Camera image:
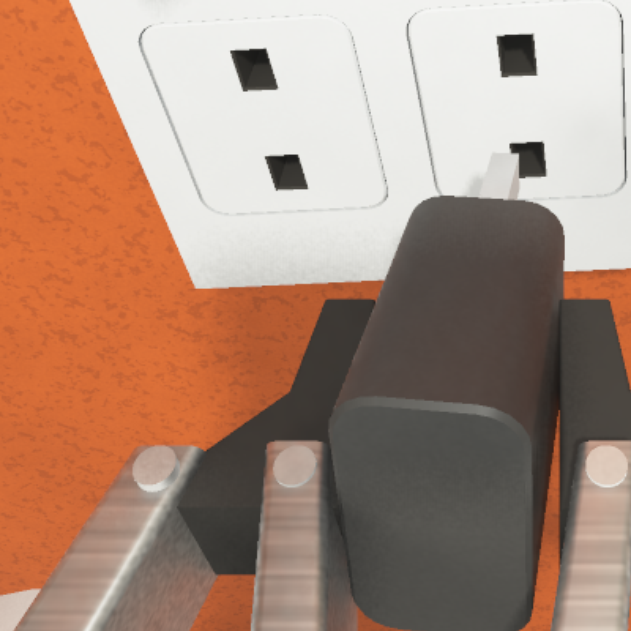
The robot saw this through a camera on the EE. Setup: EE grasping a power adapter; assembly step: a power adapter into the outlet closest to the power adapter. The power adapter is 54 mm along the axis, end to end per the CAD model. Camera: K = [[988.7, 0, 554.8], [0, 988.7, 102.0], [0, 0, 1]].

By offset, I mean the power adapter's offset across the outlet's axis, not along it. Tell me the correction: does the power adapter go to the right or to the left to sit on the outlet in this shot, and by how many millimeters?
To the right, 1.8 millimeters
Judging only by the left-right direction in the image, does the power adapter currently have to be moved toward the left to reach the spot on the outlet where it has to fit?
No
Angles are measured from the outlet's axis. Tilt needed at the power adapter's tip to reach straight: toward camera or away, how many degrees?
Toward, 9.8°
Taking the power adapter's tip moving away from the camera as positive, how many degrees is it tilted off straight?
9.8°
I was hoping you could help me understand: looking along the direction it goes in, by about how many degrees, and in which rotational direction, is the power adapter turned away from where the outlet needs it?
3.6° clockwise
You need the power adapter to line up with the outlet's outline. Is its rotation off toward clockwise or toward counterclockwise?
It's off toward clockwise.
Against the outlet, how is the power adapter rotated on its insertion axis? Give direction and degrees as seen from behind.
Clockwise 3.6°
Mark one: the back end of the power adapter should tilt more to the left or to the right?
right
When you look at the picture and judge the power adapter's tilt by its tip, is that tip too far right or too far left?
The tip is too far right.
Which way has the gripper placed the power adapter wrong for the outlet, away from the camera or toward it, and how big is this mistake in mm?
Away from the camera, 8.8 mm.
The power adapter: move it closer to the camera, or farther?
Closer
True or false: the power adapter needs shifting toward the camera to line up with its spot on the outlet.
True
